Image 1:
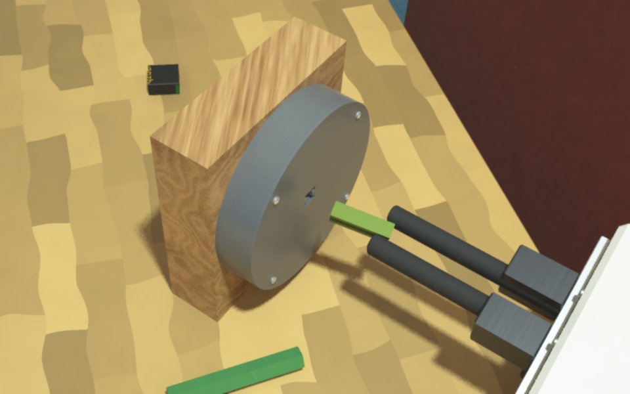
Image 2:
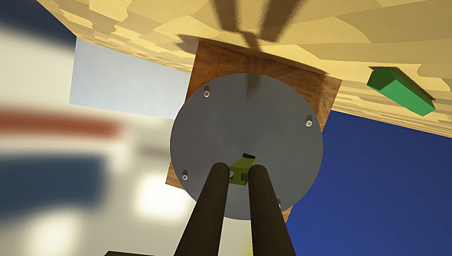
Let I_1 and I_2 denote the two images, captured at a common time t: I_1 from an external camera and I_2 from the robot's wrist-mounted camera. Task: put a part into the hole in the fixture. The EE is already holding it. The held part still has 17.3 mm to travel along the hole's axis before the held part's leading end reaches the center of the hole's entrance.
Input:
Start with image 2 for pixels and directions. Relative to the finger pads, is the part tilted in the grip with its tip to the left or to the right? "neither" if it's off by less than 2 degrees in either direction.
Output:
Right
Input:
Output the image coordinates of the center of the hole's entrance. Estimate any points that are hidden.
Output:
(247, 160)
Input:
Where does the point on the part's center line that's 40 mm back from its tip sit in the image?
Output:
(237, 175)
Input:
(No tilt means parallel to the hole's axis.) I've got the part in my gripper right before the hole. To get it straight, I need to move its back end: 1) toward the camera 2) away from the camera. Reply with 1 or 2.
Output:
2
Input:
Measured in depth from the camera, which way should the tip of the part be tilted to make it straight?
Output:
Toward the camera
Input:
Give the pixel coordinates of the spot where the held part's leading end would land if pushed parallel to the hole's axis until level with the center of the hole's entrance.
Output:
(247, 157)
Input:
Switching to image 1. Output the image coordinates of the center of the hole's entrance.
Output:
(309, 196)
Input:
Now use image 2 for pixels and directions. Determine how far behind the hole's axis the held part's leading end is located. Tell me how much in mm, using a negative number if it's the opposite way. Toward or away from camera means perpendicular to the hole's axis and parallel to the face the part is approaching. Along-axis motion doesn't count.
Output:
-2
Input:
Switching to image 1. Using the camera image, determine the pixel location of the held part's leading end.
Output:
(332, 211)
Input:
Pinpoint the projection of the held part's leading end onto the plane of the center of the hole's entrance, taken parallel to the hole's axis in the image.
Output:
(310, 198)
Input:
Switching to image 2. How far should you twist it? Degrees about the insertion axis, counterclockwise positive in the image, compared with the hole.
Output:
-14
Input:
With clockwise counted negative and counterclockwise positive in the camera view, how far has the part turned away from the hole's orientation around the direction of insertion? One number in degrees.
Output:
+14°
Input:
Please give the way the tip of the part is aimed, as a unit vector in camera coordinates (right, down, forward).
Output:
[0.30, 0.01, 0.95]
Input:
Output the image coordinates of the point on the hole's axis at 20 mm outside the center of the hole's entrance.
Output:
(248, 168)
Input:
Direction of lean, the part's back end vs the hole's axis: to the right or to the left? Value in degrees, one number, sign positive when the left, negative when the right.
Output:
11
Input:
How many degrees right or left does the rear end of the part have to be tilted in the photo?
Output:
11° right.
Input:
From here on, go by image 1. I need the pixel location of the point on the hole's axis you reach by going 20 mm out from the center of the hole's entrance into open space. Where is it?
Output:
(335, 211)
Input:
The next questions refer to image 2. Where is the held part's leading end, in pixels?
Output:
(248, 164)
